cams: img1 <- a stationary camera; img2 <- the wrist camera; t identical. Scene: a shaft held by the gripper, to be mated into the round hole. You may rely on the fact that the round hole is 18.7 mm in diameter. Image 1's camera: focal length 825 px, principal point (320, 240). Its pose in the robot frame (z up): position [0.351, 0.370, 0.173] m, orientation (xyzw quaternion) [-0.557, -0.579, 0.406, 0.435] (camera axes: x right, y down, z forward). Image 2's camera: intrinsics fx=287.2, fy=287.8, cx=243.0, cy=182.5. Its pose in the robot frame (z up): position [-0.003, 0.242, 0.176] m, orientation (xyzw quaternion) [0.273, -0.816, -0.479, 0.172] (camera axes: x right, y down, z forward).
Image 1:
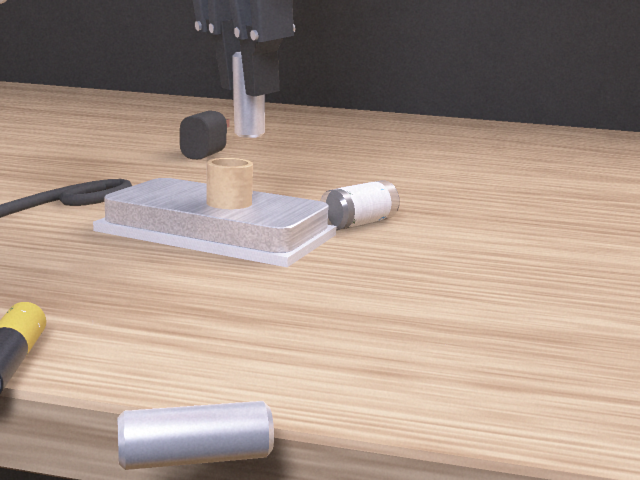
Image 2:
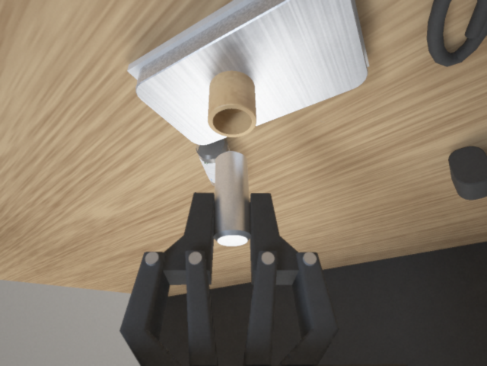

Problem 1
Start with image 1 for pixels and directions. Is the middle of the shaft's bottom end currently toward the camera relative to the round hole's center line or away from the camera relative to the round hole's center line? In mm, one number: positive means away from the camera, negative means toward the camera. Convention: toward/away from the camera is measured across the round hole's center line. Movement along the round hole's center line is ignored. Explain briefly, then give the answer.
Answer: Image 1: tip at (249, 135), round hole at (230, 162)
Image 2: tip at (231, 159), round hole at (232, 122)
Let g be the gap along the axis, d the offset away from image 1's camera, and s the offset to the right in image 1
s ≈ 9.9 mm
In image 1 it looks 14.2 mm out along the axis: 0.98 g + 0.21 d = 14.2
In image 2 it looks -0.4 mm across the axis (right is positive): 0.86 d - 0.51 s = -0.4
Solving: g = 13.3 mm, d = 5.4 mm
=> +5.4
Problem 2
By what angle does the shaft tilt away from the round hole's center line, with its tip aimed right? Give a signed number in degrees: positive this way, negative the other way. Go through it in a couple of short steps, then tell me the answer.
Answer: Tip at (249, 135)
10 mm back along its center line: (249, 116)
If it were straight, that would be at (250, 116)
The difference has a component of 1.0 px left
At about 1.96 px/mm, that's 1.0 / 1.96 = 0.5 mm
Its rear end leans asin(0.5 / 10) = 3° that way, so its tip points right
=> +3
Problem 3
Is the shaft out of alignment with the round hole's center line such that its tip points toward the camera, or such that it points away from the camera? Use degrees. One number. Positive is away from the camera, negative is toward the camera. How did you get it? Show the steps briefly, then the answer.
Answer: If it were straight, the shaft would be seen about 80° from end-on
It's seen about 79° from end-on
Its rear end leans 80 - 79 = 1° toward the camera, so its tip points away from the camera
=> +1
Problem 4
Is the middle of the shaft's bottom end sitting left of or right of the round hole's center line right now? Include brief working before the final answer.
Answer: Tip at (249, 135), round hole at (230, 162)
Gap along the axis ≈ 13.4 mm
Pushed straight in, it lands at (249, 160)
Its miss has a component of 19.2 px right
Scale that way ≈ 1.94 px/mm
Offset = 19.2 / 1.94 = 9.9 mm
=> Right
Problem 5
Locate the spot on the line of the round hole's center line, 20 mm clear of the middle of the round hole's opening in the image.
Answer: (230, 123)
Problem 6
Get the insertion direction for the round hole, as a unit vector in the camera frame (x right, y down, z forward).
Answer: [-0.05, 0.95, 0.29]
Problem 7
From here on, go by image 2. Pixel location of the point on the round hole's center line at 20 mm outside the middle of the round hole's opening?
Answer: (232, 157)
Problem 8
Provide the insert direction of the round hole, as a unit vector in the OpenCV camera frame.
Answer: [-0.02, -0.88, 0.48]
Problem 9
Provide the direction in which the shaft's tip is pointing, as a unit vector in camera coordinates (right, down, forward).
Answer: [-0.03, -0.85, 0.52]
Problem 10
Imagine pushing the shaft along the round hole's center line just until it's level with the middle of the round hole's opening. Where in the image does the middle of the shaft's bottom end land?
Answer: (231, 137)
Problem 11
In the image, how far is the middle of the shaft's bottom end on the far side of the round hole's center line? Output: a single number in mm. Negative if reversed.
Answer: +11.2
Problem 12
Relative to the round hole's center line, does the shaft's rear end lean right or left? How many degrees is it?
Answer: 1° right
